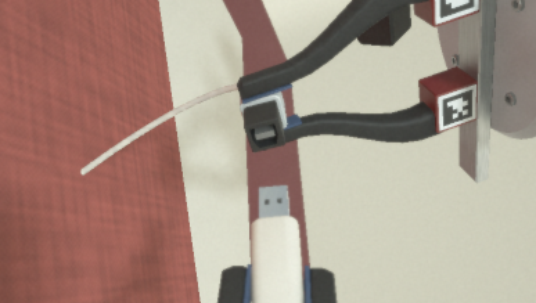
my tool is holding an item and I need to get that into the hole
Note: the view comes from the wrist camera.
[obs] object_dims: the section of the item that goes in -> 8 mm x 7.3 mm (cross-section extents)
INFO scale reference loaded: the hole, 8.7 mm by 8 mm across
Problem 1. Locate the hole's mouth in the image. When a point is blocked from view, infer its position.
[265, 136]
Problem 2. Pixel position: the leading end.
[274, 194]
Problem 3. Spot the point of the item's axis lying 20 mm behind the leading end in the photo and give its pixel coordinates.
[276, 252]
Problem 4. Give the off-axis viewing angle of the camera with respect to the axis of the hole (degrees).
32
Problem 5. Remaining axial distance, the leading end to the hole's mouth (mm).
29.8 mm
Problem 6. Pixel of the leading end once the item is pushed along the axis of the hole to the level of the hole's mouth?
[269, 138]
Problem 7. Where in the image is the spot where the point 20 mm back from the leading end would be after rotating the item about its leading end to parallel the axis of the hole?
[278, 243]
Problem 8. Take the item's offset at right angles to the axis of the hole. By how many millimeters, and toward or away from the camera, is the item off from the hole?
0.9 mm away from the camera.
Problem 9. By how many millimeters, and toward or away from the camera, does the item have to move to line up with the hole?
0.9 mm toward the camera.
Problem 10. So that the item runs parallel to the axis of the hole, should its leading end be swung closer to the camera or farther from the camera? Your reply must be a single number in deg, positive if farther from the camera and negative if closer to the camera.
+11
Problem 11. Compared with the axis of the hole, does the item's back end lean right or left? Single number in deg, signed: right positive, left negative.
-2
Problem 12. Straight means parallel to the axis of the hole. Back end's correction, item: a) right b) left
a
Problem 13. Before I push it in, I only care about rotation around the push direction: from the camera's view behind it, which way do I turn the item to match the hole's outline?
Counterclockwise
